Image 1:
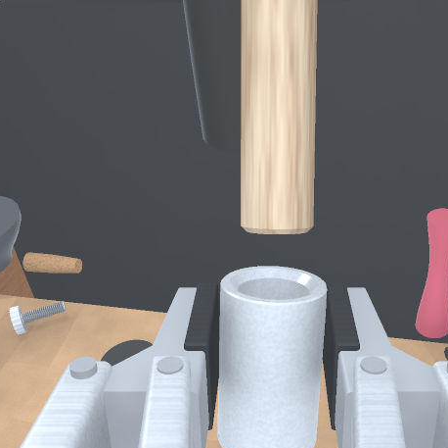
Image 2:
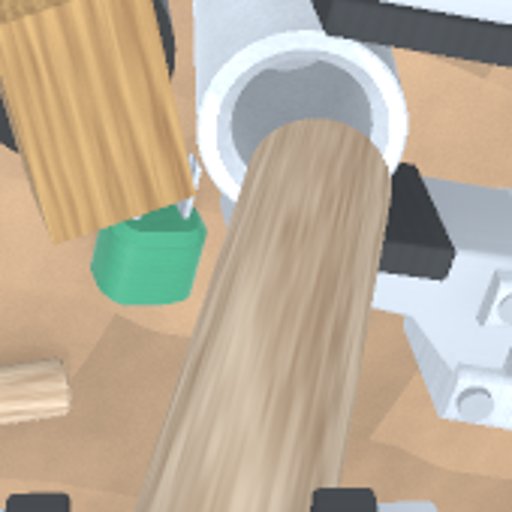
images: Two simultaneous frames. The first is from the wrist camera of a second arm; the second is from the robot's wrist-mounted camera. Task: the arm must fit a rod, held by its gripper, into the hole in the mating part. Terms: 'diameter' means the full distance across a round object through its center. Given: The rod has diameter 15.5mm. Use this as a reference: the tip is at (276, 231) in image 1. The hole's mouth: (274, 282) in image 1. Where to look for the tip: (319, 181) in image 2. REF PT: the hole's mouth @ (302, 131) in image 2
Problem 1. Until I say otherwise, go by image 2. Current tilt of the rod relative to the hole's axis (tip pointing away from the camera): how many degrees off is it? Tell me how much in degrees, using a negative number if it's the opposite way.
2
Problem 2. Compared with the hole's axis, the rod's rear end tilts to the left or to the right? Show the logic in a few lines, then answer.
Tip at (319, 181)
50 mm back along its center line: (255, 436)
If it were straight, that would be at (360, 445)
The difference has a component of 102.3 px to the left
At about 11.92 px/mm, that's 102.3 / 11.92 = 8.6 mm
Its rear end leans asin(8.6 / 50) = 10° that way, so its tip points to the right
Answer: left
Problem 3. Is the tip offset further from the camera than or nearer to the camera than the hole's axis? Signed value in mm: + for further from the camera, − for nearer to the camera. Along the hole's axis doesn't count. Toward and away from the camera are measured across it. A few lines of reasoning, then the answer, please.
Image 2: tip at (319, 181), hole at (302, 131)
Image 1: tip at (276, 231), hole at (274, 282)
Let g be the gap along the axis, d the offset away from image 2's camera, and s the offset to the right in image 2
s ≈ 1.0 mm
In image 2 it looks 5.5 mm out along the axis: 0.42 g + 0.91 d - 0.01 s = 5.5
In image 1 it looks 11.0 mm out along the axis: 0.94 g - 0.15 d - 0.32 s = 11.0
Solving: g = 12.1 mm, d = 0.5 mm
Answer: 0.5
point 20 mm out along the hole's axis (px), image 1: (278, 194)
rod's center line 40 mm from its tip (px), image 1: (278, 37)
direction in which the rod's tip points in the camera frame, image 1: [-0.01, 0.99, 0.13]
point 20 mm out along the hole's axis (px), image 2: (314, 213)
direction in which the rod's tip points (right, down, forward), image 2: [0.17, -0.51, 0.84]
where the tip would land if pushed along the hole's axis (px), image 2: (312, 133)
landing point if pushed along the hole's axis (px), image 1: (274, 284)
